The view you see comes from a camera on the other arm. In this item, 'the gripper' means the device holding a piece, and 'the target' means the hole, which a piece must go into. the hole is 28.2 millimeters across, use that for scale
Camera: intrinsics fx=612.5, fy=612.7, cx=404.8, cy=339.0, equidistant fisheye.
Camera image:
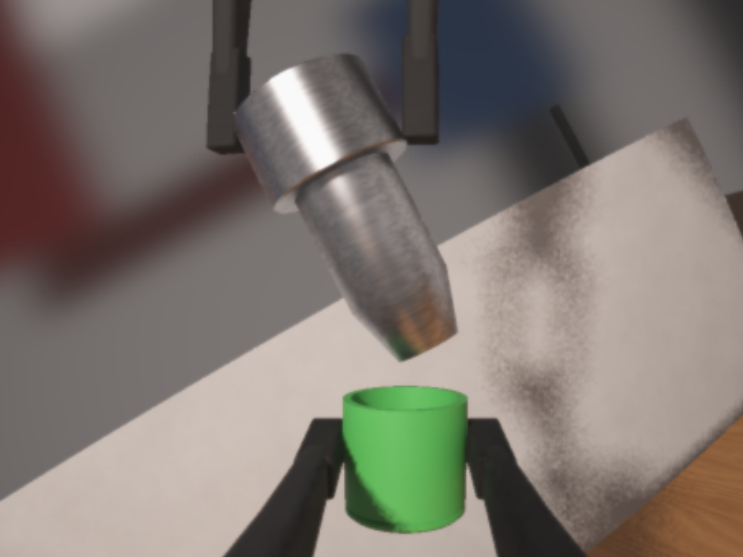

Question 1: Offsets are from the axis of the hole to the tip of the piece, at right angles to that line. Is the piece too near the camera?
No

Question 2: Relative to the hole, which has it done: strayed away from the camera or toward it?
away

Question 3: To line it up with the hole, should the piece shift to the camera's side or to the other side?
the camera's side

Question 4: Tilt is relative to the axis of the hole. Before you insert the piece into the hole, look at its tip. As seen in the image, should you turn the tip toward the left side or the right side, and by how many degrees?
The left side, 27 degrees

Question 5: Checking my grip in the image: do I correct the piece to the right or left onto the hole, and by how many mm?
Left, 6.0 mm

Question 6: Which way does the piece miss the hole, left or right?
right
